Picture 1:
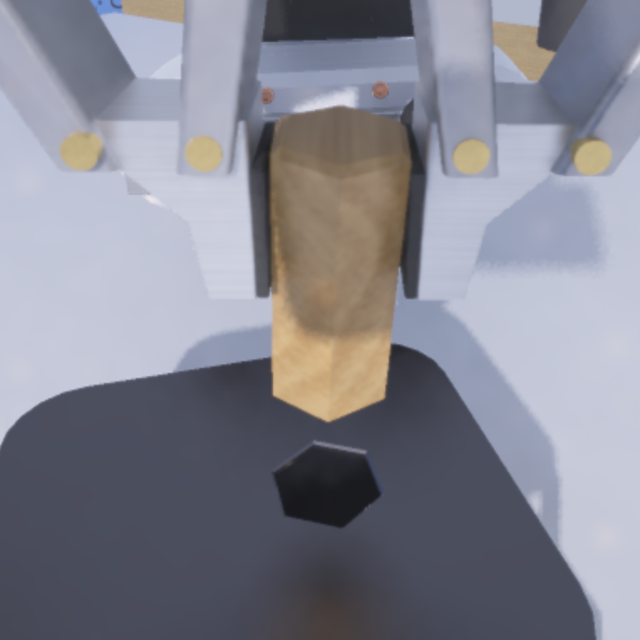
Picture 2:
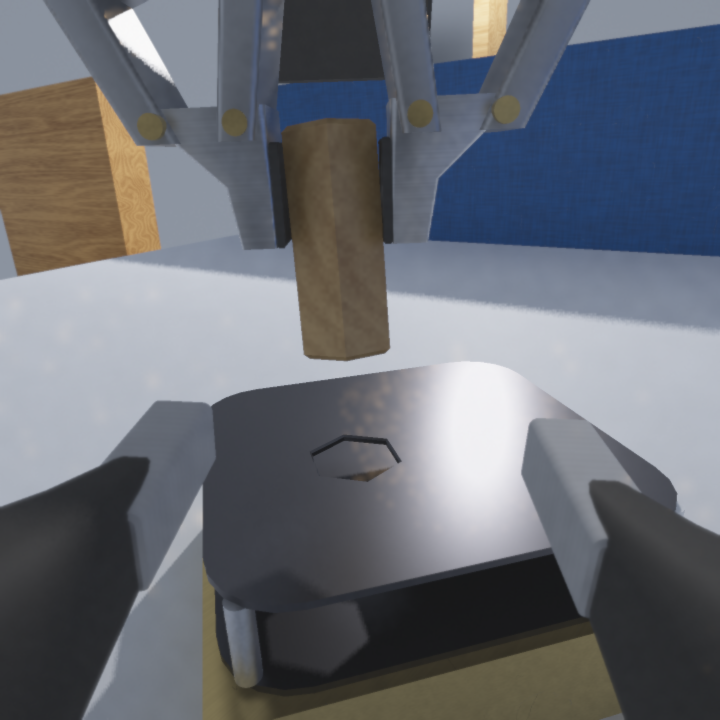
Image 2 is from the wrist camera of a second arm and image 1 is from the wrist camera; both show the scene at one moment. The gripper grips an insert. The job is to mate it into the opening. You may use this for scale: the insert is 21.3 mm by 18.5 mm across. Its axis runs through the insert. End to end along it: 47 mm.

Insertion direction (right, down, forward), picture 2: [0.04, 0.94, 0.35]
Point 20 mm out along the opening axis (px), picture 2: (350, 377)
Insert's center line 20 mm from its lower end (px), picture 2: (340, 260)
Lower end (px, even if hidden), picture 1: (328, 378)
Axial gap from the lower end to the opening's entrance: 25.8 mm
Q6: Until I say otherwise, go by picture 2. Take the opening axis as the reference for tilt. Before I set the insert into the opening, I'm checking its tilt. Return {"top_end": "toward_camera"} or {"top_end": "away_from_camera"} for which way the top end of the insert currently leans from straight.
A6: {"top_end": "away_from_camera"}
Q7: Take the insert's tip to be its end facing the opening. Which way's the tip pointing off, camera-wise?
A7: Toward the camera.
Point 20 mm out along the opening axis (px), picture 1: (326, 399)
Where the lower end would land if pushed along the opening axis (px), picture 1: (328, 486)
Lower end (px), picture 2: (348, 351)
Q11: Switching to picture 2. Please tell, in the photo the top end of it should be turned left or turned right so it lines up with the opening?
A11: right
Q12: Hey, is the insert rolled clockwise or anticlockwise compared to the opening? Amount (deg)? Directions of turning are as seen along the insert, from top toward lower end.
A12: 15.2 deg clockwise
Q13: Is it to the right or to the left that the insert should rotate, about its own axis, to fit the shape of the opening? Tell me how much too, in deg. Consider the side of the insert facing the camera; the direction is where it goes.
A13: 15.2 deg right
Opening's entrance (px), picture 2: (354, 456)
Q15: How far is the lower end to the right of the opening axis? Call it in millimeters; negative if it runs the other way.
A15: -0.3
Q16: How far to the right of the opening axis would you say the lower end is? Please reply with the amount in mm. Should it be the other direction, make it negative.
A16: -0.3
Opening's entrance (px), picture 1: (327, 481)
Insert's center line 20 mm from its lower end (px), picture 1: (333, 287)
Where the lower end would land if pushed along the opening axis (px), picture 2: (353, 453)
